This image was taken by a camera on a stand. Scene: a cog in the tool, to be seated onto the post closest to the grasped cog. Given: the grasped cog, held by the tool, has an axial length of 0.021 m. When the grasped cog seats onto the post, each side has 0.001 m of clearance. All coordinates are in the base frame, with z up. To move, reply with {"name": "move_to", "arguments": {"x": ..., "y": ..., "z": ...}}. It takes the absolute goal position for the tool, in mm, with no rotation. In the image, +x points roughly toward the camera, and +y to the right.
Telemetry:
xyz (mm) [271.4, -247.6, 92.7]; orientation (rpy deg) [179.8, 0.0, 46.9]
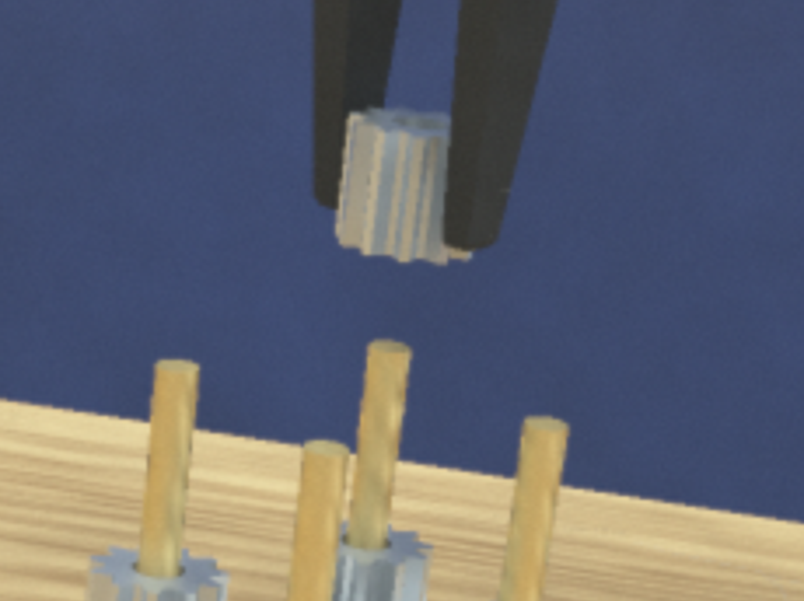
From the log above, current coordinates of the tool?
[271.4, -247.6, 92.7]
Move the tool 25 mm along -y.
{"name": "move_to", "arguments": {"x": 271.4, "y": -272.6, "z": 92.7}}
